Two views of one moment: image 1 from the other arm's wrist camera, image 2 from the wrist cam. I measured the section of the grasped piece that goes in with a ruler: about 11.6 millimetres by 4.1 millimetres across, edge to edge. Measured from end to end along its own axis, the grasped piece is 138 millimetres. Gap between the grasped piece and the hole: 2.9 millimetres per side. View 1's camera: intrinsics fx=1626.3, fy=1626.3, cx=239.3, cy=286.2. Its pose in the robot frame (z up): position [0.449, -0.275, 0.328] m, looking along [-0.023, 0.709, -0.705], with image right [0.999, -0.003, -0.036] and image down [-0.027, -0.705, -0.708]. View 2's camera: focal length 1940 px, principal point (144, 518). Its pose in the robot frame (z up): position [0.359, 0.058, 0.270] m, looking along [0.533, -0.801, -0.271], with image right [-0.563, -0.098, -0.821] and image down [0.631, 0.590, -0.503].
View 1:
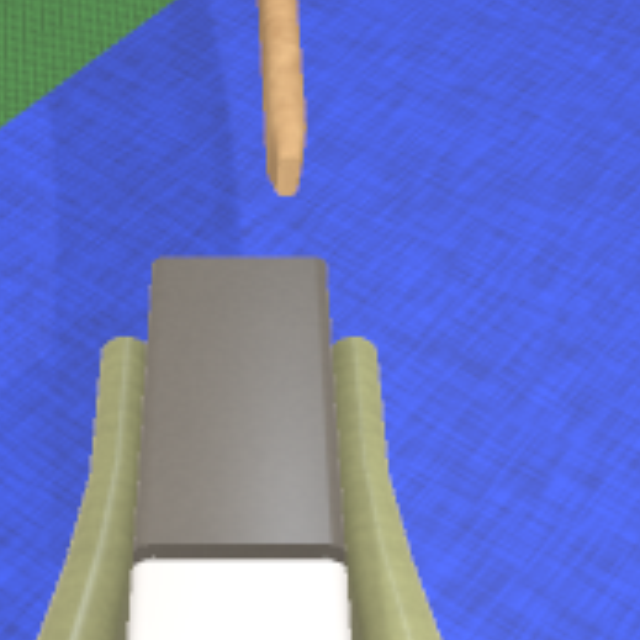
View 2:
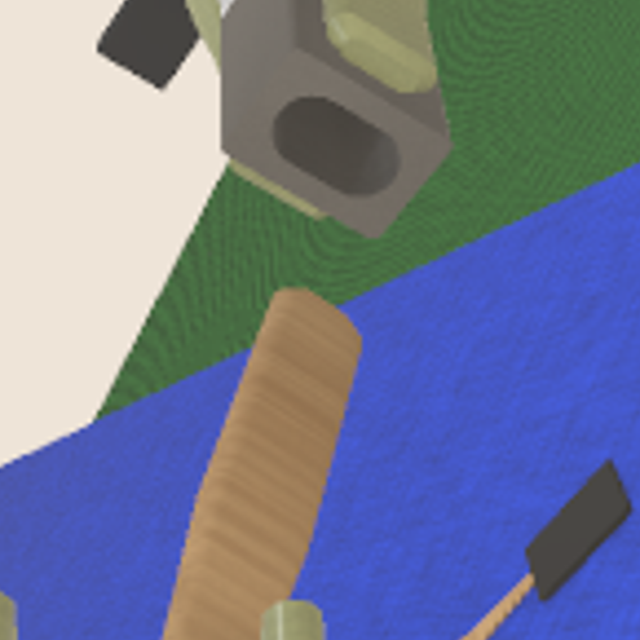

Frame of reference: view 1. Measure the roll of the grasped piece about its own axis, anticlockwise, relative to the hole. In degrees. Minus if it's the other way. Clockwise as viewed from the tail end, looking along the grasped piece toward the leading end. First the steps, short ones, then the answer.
Across its leading end, its midline runs from (277, 176) to (298, 176)
Matched to the hole, that would run from (277, 177) to (298, 176)
So it's rolled about 2° anticlockwise
Answer: 2

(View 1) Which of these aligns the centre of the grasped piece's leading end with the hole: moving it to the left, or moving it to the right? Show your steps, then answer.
Leading end at (288, 176), hole at (239, 351)
Gap along the axis ≈ 29.6 mm
Pushed straight in, it lands at (294, 350)
Its miss has a component of 55.4 px to the right
Scale that way ≈ 10.01 px/mm
Offset = 55.4 / 10.01 = 5.5 mm
Answer: Left

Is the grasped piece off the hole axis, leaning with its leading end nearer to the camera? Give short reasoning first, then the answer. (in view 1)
Leading end at (288, 176)
20 mm back along its center line: (280, 51)
If it were straight, that would be at (284, 81)
The difference has a component of 33.1 px nearer to the camera
At about 6.99 px/mm, that's 33.1 / 6.99 = 4.7 mm
Its tail end leans asin(4.7 / 20) = 14° that way, so its leading end points further from the camera
Answer: No

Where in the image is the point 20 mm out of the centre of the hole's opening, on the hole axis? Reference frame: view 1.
(239, 228)

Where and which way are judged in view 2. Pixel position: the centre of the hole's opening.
(336, 147)

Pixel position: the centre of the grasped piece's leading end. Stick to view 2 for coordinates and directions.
(321, 309)

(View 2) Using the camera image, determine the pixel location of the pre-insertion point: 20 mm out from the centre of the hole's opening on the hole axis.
(345, 231)

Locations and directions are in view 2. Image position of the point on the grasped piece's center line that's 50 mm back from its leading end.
(250, 529)

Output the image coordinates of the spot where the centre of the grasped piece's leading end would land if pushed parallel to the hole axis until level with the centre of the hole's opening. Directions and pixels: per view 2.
(310, 180)

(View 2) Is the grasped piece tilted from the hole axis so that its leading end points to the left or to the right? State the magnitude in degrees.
Right, 9 degrees

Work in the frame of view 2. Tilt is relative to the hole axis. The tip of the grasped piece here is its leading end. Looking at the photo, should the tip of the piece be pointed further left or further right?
It should be pointed further left.
